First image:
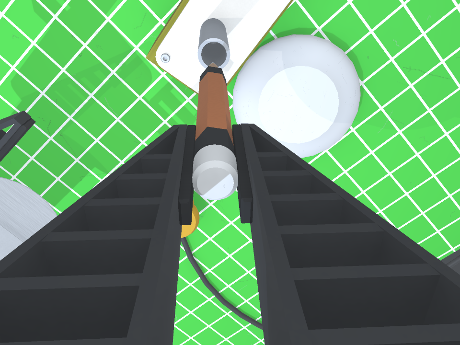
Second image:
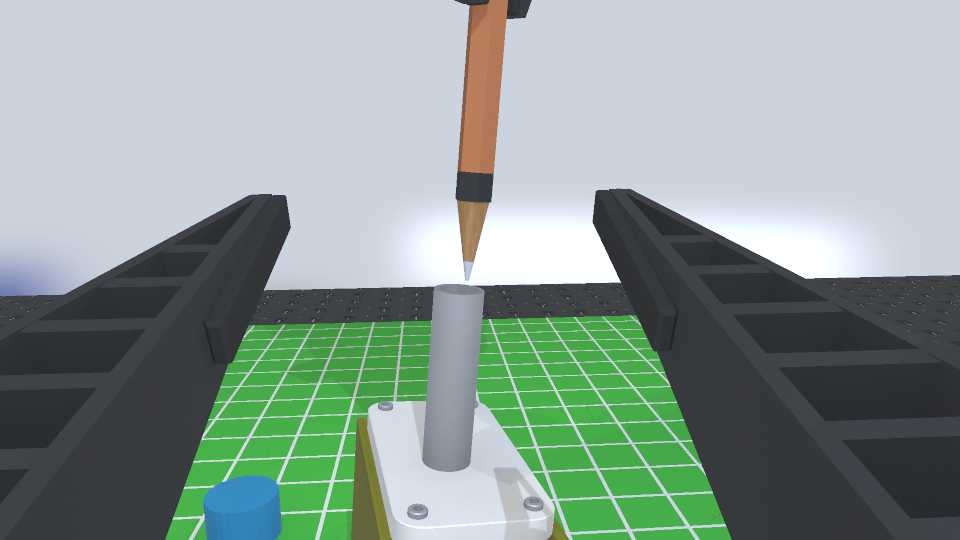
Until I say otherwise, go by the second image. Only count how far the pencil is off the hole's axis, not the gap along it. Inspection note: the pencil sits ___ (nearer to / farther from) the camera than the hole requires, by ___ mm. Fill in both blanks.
Nearer to, 2.1 mm
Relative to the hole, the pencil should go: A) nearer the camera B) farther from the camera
B
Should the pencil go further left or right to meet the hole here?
left
